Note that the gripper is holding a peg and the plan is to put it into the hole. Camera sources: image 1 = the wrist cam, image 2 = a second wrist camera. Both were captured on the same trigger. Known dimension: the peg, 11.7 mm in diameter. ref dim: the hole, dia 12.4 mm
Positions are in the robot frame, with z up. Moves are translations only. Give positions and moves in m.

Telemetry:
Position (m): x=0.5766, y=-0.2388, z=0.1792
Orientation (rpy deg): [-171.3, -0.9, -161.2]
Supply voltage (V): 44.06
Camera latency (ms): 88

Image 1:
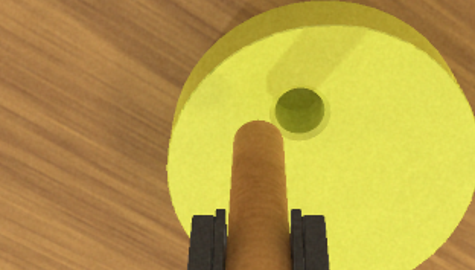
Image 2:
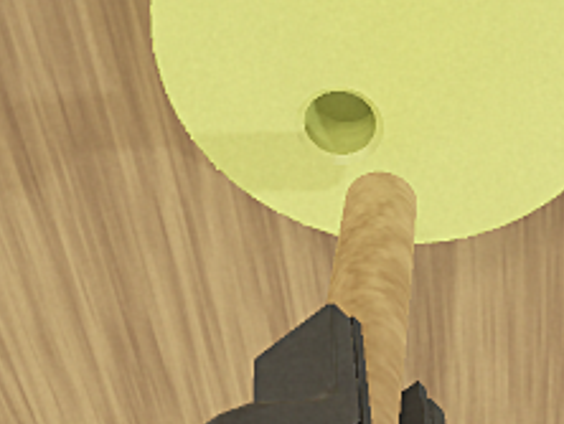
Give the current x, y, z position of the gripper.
x=0.5766, y=-0.2388, z=0.1792

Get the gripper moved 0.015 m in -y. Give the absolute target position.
x=0.5766, y=-0.2538, z=0.1792

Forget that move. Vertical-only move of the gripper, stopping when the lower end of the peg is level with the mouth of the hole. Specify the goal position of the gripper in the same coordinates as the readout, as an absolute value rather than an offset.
x=0.5766, y=-0.2388, z=0.1670
